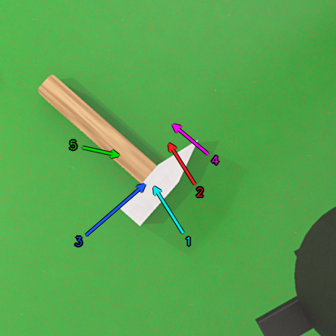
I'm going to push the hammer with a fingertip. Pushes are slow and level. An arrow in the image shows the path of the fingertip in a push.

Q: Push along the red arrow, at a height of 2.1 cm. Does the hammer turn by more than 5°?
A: Yes.
